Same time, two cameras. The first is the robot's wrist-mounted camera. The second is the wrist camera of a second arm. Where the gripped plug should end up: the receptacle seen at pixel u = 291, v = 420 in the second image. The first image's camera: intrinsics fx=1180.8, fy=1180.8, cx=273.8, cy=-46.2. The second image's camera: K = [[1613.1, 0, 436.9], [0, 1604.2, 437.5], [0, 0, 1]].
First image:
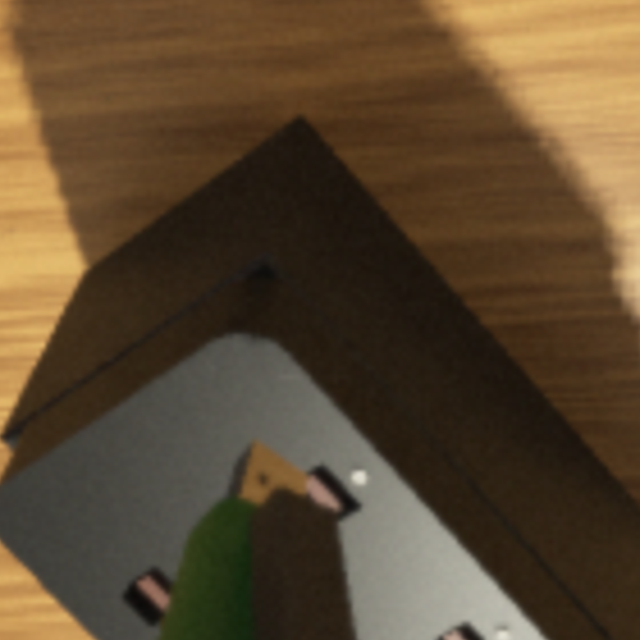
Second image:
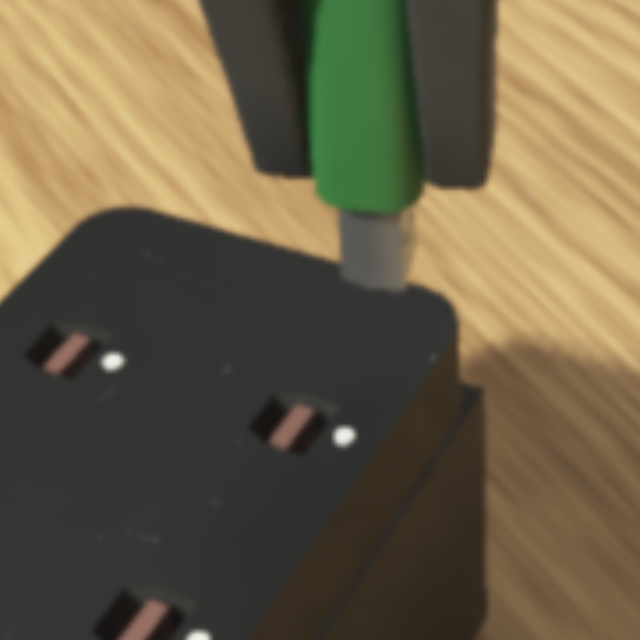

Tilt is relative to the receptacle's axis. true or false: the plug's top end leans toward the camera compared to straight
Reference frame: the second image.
false

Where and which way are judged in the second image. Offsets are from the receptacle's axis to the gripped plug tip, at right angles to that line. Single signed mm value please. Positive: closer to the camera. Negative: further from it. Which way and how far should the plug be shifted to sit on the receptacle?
10

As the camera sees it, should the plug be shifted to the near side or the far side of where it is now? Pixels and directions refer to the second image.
the near side

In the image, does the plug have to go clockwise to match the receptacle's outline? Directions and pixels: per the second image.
Yes.

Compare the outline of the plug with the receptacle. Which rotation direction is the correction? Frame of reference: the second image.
Clockwise

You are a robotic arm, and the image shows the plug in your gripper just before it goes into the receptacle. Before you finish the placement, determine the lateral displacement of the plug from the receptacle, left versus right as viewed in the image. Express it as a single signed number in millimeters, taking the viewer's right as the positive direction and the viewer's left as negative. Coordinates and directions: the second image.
+12 mm

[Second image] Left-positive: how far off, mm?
-12 mm
